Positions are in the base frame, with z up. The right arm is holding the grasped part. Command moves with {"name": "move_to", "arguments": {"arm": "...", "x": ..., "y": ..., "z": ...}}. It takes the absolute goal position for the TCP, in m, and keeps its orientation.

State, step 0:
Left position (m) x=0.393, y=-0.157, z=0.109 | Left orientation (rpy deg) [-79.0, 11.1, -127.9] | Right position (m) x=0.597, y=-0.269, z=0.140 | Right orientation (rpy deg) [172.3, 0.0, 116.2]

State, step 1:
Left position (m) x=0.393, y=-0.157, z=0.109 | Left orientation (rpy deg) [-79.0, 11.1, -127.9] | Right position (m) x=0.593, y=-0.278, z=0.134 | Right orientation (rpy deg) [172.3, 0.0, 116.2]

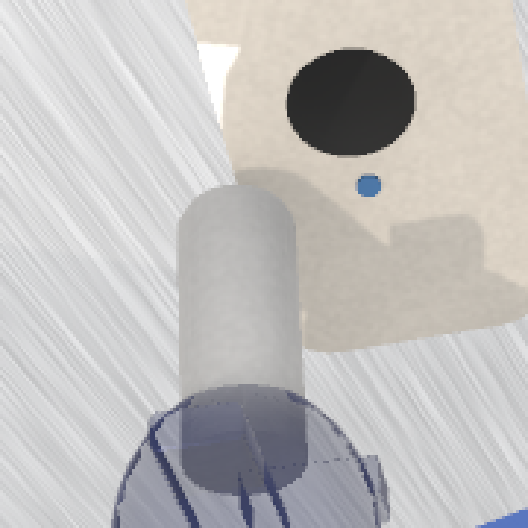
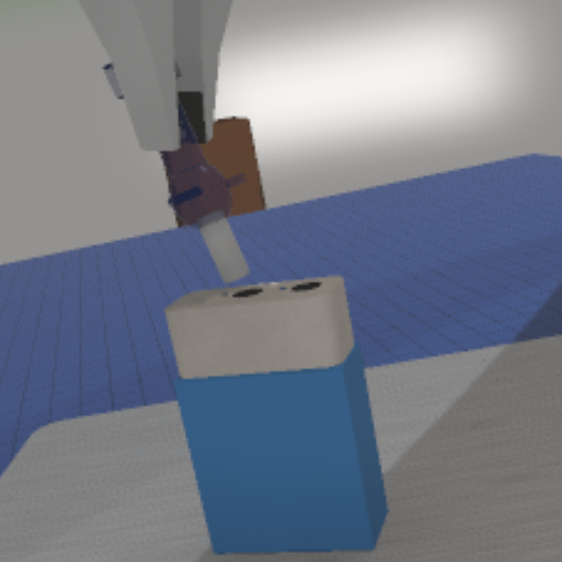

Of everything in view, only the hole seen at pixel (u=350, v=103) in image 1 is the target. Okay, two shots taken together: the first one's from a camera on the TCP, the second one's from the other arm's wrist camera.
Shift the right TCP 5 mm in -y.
{"name": "move_to", "arguments": {"arm": "right", "x": 0.593, "y": -0.283, "z": 0.134}}
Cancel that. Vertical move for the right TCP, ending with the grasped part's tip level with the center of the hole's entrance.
{"name": "move_to", "arguments": {"arm": "right", "x": 0.593, "y": -0.278, "z": 0.131}}
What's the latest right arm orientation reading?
[172.3, 0.0, 116.2]
